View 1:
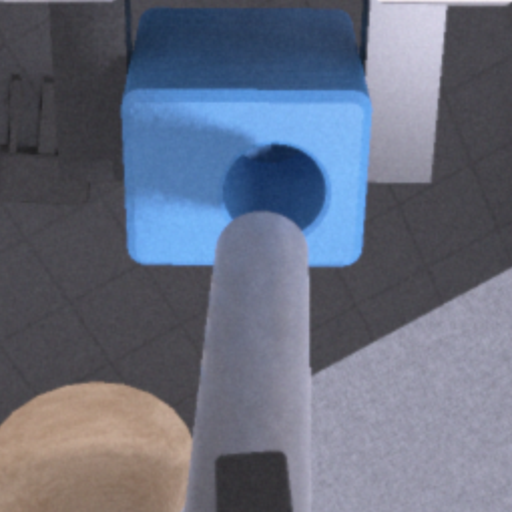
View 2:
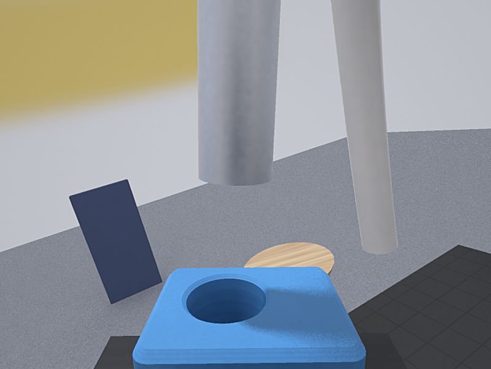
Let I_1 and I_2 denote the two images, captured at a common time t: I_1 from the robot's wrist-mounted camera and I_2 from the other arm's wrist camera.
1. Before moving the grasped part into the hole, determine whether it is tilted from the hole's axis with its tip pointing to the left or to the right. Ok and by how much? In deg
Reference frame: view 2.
Left, 2°

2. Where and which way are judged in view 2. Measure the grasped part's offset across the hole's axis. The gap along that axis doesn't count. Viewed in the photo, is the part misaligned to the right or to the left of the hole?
Right

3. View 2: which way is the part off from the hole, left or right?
right

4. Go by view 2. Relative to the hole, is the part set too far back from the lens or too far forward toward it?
Too far forward toward the lens, 3.3 mm.

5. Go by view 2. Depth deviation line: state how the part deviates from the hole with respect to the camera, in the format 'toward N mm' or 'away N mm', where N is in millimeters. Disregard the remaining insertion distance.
toward 3.3 mm
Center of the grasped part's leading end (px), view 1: (261, 253)
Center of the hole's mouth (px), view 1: (274, 194)
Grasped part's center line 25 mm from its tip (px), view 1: (257, 334)
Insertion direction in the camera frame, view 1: [0.01, -0.57, 0.82]
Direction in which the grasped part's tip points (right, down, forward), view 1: [0.05, -0.57, 0.82]
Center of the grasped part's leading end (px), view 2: (235, 177)
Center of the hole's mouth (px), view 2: (226, 295)
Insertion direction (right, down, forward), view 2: [0.01, 0.97, 0.24]
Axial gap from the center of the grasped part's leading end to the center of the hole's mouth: 29.2 mm
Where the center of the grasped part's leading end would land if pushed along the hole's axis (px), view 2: (238, 302)
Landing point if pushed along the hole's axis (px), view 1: (259, 178)
